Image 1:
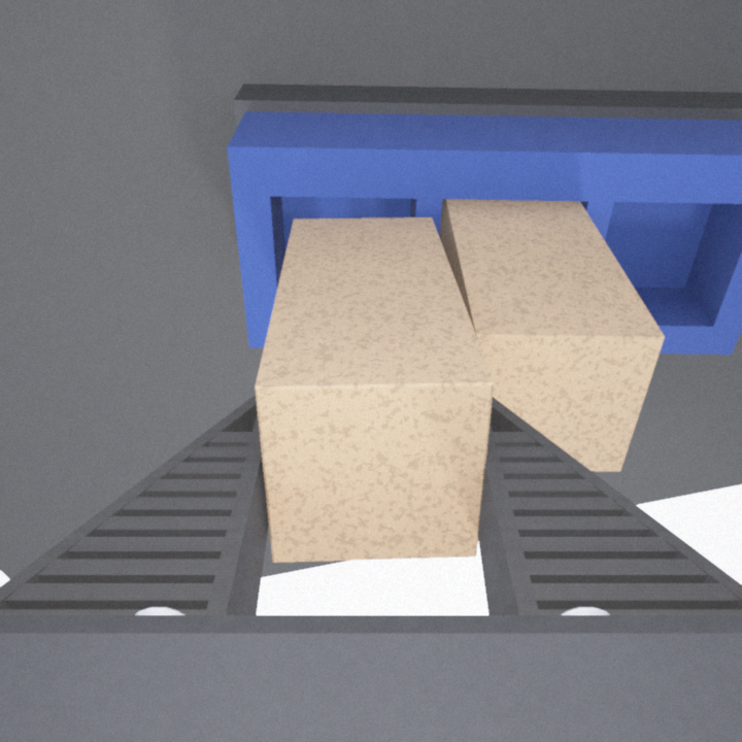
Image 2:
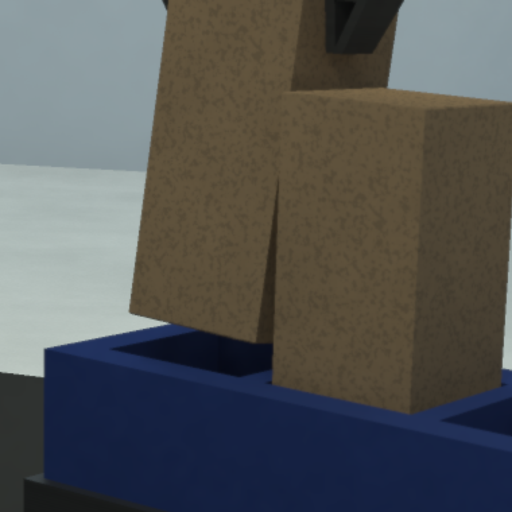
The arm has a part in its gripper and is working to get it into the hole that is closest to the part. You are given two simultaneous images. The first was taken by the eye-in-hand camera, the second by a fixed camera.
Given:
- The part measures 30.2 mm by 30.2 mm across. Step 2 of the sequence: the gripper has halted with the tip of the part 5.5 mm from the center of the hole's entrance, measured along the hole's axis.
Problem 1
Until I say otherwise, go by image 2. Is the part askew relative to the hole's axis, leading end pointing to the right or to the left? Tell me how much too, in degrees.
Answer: 6.0° left
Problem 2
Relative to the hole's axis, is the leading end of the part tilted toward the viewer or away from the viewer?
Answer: toward
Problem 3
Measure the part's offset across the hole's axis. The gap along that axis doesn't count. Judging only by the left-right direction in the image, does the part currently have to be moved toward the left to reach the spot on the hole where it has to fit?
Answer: Yes
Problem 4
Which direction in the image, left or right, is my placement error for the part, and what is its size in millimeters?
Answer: Right, 2.4 mm
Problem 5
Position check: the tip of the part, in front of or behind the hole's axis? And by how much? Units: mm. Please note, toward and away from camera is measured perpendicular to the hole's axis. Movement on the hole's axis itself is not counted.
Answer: 4.4 mm in front
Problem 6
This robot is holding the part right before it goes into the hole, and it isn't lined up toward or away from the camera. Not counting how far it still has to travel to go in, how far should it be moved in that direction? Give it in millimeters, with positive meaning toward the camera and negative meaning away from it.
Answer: -4.4 mm
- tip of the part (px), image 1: (363, 282)
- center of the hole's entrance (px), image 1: (344, 263)
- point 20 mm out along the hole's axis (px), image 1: (340, 307)
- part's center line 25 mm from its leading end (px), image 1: (366, 330)
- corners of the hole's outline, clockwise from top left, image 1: (270, 196), (416, 198), (409, 322), (279, 320)
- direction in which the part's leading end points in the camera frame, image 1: [-0.03, -0.48, 0.87]
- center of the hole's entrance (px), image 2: (228, 350)
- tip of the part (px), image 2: (241, 327)
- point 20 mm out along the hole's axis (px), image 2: (231, 248)
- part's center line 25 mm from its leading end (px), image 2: (259, 197)
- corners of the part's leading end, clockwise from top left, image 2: (128, 313), (229, 312), (350, 340), (255, 344)
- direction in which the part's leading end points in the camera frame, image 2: [-0.16, 0.98, 0.13]
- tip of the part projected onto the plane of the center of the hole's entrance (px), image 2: (240, 355)
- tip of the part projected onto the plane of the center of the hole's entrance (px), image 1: (363, 270)
